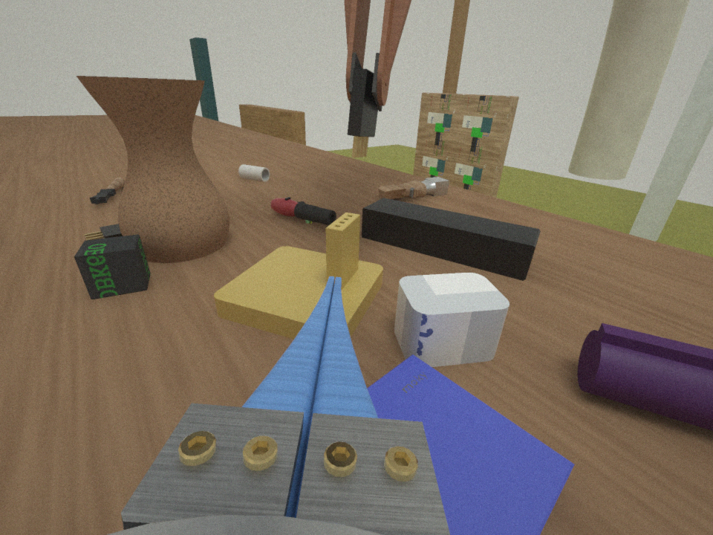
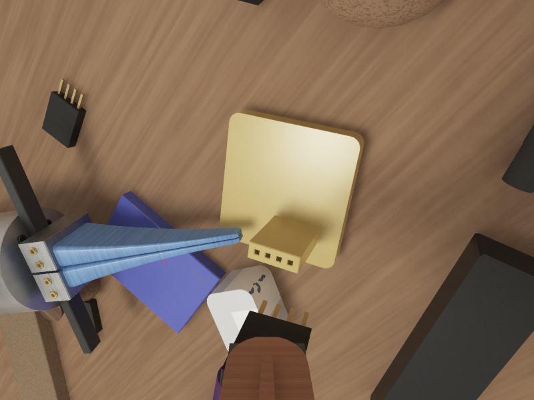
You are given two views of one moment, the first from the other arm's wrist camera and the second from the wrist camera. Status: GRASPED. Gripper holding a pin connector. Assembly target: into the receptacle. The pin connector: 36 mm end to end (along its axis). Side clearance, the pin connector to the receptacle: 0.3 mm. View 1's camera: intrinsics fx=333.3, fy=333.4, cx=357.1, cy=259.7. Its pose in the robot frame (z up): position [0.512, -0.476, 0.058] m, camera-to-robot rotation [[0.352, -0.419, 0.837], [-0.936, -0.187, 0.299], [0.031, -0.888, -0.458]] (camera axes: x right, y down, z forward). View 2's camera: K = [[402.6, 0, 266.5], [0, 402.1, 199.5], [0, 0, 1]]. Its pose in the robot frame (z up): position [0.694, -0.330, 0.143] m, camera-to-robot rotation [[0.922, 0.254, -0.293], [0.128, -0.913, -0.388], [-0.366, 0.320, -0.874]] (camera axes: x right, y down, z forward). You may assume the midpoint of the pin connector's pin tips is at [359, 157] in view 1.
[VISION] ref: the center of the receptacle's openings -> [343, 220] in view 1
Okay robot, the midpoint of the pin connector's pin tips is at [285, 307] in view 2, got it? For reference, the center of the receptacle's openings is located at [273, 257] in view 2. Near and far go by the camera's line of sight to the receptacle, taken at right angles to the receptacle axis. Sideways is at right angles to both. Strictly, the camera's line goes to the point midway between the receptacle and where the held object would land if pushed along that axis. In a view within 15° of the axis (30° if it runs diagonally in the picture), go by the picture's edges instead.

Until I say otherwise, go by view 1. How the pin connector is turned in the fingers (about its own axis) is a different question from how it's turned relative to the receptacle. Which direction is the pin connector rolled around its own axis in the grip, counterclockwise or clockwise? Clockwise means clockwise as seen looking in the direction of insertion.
clockwise

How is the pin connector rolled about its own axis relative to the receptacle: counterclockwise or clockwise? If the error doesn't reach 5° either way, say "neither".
neither

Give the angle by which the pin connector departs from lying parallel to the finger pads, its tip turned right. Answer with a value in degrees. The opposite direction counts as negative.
-3

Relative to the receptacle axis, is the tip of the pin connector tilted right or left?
left

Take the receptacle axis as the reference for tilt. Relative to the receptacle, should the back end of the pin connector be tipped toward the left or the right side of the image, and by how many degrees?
Toward the left side, 5 degrees

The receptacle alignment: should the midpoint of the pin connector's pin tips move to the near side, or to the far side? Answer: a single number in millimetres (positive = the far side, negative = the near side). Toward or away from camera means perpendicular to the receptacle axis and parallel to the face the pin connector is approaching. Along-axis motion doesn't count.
-13.9

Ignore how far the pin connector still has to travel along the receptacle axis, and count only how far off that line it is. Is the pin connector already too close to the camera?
No

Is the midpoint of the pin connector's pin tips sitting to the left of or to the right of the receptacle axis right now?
right

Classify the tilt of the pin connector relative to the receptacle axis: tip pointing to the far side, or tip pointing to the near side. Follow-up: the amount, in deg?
near side, 5°

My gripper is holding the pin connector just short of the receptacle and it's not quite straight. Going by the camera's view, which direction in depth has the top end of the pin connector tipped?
Away from the camera
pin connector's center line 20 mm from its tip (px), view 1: [364, 111]
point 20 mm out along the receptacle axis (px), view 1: [344, 178]
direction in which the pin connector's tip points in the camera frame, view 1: [-0.11, 0.92, 0.38]
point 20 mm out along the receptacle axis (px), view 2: [254, 281]
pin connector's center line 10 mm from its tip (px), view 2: [278, 326]
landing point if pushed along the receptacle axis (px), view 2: [307, 271]
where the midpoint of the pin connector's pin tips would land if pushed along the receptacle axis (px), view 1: [357, 211]

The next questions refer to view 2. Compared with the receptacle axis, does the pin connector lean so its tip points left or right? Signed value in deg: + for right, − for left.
-7

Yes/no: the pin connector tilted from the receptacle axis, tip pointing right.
no
